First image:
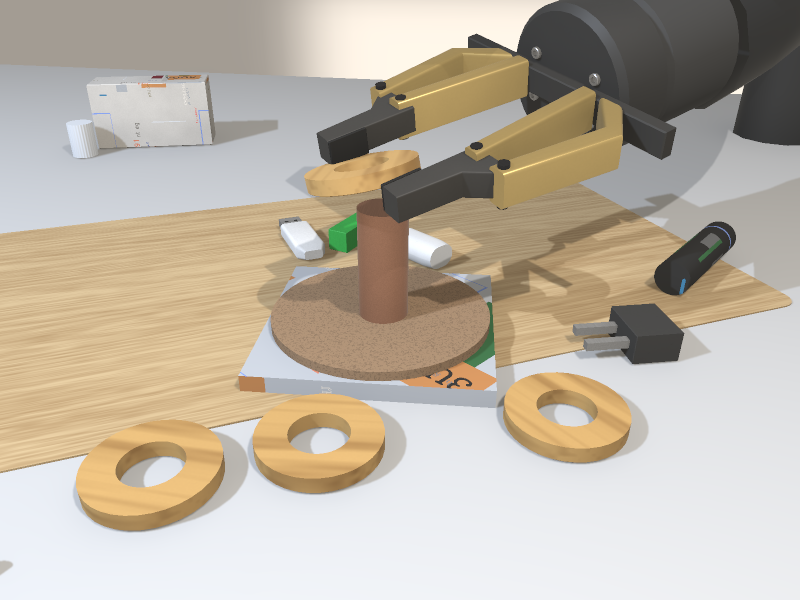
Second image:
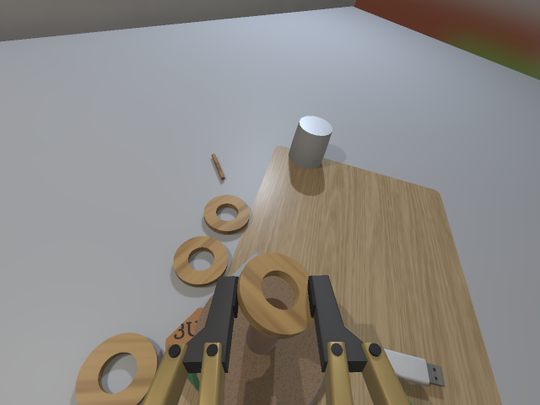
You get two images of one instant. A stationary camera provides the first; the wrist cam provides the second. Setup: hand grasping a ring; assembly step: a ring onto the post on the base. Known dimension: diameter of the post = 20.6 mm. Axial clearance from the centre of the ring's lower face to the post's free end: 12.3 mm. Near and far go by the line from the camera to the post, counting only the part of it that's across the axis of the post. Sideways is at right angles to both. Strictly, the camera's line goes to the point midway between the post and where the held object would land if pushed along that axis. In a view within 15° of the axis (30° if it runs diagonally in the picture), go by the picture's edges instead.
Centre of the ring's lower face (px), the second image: [276, 294]
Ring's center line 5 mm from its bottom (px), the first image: [361, 167]
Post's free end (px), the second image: [272, 317]
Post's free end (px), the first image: [382, 207]
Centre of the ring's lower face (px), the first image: [364, 180]
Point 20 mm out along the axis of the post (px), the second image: [279, 304]
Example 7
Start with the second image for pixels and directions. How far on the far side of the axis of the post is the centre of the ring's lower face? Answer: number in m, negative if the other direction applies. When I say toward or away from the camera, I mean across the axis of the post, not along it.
0.0071
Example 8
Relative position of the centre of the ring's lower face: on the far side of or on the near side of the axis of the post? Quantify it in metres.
Far side, 0.0071 m
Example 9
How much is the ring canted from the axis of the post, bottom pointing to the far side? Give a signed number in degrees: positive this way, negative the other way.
-10
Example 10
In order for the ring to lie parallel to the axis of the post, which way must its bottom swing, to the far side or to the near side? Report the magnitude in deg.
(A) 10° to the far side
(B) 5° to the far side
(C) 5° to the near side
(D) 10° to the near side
A
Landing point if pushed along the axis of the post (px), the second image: [272, 302]
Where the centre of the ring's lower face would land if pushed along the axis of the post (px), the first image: [365, 211]
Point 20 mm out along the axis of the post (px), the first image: [382, 157]
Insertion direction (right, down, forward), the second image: [-0.16, 0.64, 0.75]
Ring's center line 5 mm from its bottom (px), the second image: [279, 289]
